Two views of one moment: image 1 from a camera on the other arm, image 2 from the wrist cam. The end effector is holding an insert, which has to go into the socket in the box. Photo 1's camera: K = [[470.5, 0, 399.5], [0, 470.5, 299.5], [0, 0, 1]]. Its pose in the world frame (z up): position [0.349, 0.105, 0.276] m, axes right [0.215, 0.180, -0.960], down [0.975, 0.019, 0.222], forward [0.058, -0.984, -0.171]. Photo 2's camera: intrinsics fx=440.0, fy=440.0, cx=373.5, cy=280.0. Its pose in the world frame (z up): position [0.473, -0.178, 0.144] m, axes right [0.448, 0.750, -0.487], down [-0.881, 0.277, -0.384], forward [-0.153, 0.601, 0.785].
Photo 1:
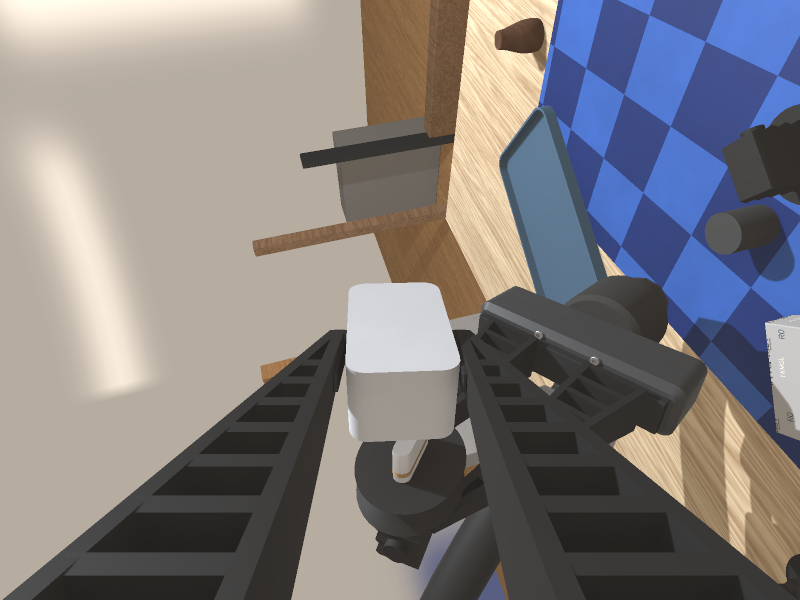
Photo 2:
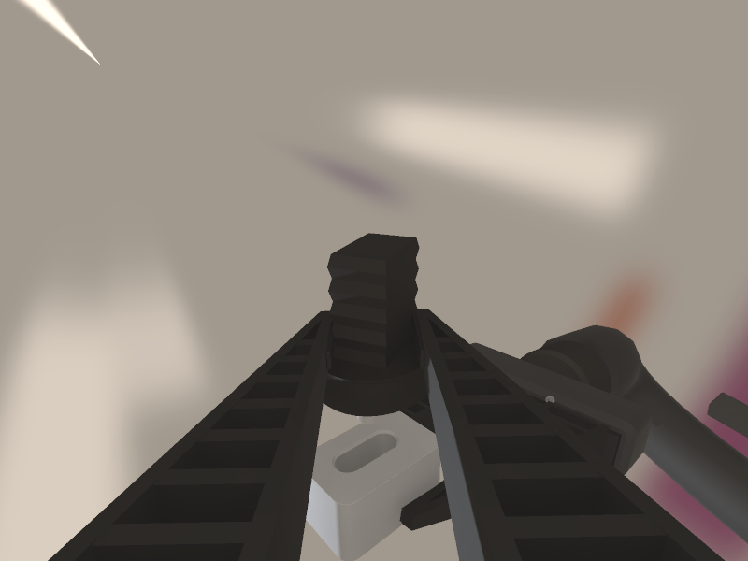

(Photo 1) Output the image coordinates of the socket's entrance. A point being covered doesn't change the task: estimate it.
[392, 381]
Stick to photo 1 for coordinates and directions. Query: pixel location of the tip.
[411, 432]
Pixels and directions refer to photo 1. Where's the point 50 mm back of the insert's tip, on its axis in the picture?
[411, 517]
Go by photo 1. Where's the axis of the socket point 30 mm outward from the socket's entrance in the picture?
[392, 443]
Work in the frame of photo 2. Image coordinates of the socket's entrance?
[366, 449]
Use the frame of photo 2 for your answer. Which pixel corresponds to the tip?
[377, 404]
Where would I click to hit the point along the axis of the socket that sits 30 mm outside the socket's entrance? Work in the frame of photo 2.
[364, 384]
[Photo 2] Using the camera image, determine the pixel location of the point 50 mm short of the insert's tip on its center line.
[376, 276]
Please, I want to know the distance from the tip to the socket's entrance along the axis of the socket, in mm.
25 mm
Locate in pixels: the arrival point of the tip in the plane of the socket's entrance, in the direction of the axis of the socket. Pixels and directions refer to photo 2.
[378, 459]
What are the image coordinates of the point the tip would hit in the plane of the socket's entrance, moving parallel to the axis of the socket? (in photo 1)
[412, 381]
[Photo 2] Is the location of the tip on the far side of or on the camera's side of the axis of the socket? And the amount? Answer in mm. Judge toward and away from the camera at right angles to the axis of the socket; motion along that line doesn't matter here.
camera's side, 5 mm
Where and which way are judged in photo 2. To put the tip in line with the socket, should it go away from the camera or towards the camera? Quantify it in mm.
away, 5 mm
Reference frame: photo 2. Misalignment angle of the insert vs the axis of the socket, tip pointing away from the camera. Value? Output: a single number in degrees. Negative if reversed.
1
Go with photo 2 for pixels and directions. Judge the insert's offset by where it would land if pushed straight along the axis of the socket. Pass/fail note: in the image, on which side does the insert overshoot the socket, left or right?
Right
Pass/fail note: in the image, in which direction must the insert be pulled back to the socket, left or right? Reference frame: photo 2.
Left
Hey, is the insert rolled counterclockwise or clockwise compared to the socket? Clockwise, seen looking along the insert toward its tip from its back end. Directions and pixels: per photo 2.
counterclockwise
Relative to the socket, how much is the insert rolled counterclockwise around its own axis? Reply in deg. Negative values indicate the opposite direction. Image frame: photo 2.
27
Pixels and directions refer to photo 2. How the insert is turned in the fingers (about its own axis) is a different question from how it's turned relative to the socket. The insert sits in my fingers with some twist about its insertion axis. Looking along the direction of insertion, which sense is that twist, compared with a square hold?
Clockwise
